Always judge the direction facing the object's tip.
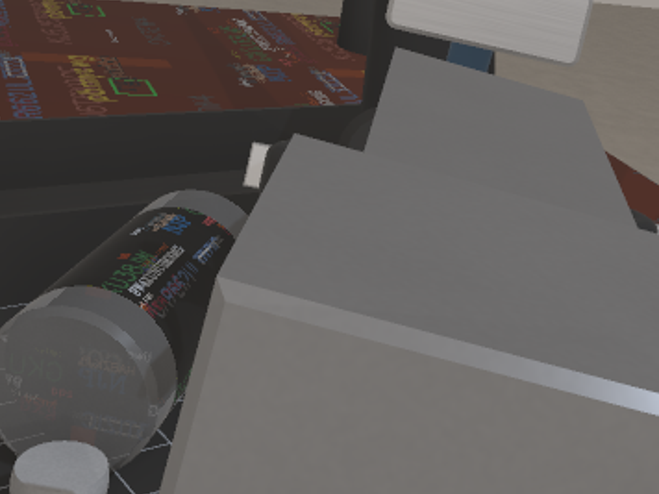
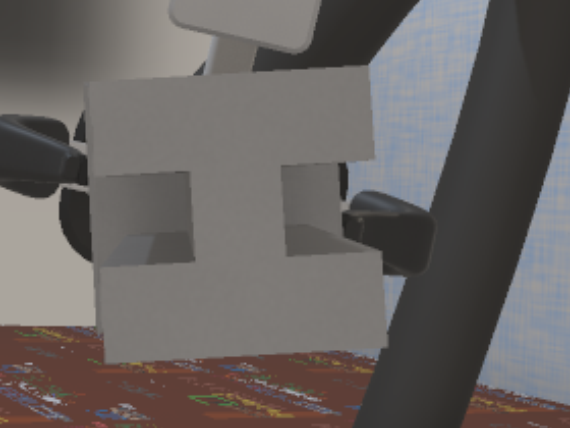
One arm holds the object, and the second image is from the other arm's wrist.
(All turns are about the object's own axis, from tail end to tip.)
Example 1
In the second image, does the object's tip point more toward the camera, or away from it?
toward

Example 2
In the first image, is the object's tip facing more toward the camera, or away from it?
away

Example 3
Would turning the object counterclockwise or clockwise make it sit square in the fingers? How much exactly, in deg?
clockwise, 16°
